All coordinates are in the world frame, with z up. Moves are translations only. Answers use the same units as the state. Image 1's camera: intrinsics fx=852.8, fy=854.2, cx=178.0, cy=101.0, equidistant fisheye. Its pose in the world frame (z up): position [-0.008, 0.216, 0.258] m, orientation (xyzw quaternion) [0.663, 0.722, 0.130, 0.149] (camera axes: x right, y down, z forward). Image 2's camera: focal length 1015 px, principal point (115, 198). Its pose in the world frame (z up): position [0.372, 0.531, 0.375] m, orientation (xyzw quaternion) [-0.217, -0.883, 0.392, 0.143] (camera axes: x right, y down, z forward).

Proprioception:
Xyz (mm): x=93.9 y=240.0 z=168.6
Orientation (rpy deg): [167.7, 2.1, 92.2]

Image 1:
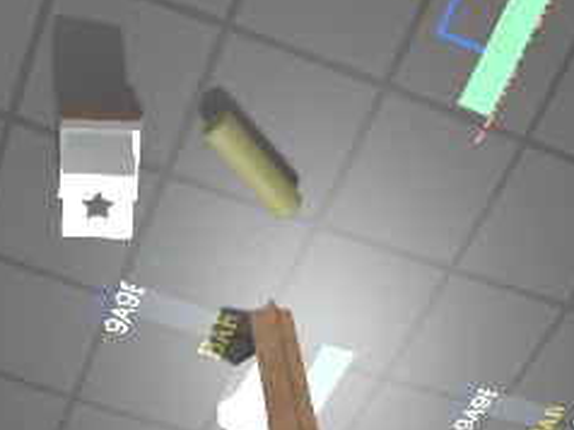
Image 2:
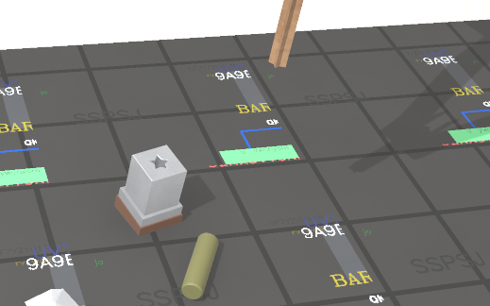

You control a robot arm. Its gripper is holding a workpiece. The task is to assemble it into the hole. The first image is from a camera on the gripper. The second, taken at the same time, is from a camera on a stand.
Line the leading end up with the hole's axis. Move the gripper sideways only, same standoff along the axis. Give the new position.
x=120.6 y=206.6 z=172.5

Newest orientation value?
[167.7, 2.1, 92.2]

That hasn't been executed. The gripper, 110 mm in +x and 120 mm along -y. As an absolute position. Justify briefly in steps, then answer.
Now at x=93.9 y=240.0 z=168.6
Move by x=110.0 y=-120.0 z=0.0
x: 93.9 + 110.0 = 203.9
y: 240.0 - 120.0 = 120.0
z: 168.6 + 0.0 = 168.6
Final answer: x=203.9 y=120.0 z=168.6
